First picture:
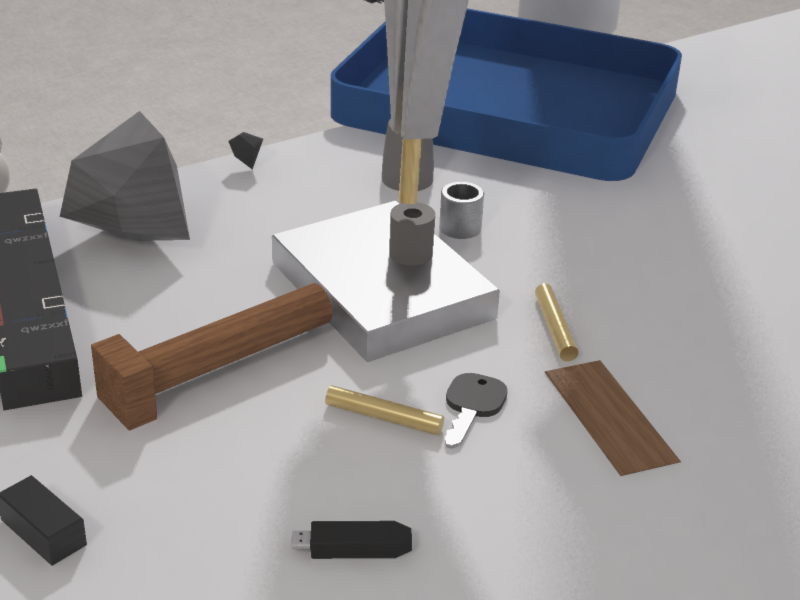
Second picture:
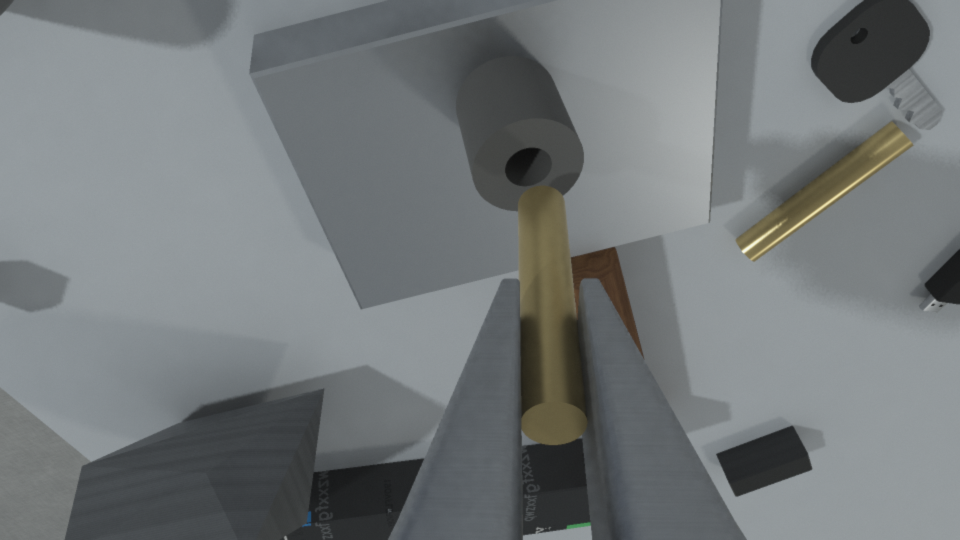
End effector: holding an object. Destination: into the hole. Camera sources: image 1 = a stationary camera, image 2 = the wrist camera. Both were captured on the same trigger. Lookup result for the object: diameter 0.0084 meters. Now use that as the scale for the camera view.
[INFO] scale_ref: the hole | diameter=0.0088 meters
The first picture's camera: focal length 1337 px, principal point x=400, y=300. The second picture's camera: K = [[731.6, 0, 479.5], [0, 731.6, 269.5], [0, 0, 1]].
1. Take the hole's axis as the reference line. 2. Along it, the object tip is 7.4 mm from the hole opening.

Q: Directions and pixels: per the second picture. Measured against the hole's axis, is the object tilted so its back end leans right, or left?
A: Left
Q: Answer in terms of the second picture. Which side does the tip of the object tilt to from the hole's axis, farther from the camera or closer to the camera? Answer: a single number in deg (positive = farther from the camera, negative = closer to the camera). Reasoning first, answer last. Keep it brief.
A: Tip at x=541, y=205
30 mm back along its center line: x=547, y=319
If it were straight, that would be at x=584, y=332
The difference has a component of 20.2 px closer to the camera
At about 4.2 px/mm, that's 20.2 / 4.2 = 4.8 mm
Its back end leans asin(4.8 / 30) = 9° that way, so its tip points farther from the camera
=> 9
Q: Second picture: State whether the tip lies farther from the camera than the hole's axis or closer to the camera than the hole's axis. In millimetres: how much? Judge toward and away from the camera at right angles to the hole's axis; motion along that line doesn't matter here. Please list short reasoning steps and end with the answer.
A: The second picture: tip at x=541, y=205, hole at x=528, y=167
The first picture: tip at x=407, y=201, hole at x=412, y=213
Let g be the gap along the axis, d the offset away from the second picture's camera, and s the offset to the right in the second picture
s ≈ 0.0 mm
In the second picture it looks 7.2 mm out along the axis: 0.63 g + 0.78 d = 7.2
In the first picture it looks 5.3 mm out along the axis: 0.86 g - 0.33 d - 0.39 s = 5.3
Solving: g = 7.4 mm, d = 3.2 mm
=> Farther, 3.2 mm
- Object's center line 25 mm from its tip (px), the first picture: x=411, y=148
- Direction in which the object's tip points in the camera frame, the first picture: [-0.07, 0.93, 0.37]
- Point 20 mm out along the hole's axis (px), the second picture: x=553, y=240
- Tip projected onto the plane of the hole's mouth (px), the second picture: x=532, y=180
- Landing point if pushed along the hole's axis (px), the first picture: x=407, y=215
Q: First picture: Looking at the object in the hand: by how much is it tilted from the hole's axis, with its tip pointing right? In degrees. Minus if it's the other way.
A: -2
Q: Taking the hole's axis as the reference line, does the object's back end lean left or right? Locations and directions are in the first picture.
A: Right
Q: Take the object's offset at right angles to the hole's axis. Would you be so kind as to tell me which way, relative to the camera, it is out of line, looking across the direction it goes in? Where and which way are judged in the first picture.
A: Toward the camera
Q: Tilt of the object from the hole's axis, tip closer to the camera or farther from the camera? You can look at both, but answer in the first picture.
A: Closer
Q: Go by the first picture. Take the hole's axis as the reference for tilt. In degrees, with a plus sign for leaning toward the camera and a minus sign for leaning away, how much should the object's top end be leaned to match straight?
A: +13°
